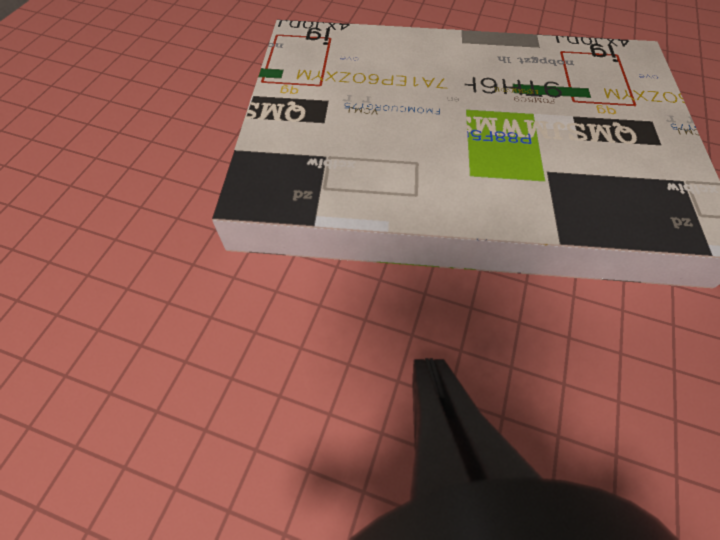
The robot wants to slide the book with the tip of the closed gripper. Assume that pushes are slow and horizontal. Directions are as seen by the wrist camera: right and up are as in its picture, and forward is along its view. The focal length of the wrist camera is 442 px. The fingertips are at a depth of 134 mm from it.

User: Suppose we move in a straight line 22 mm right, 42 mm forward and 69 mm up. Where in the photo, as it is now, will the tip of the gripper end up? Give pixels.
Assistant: (466, 173)

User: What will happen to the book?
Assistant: It slides along with almost no turn.
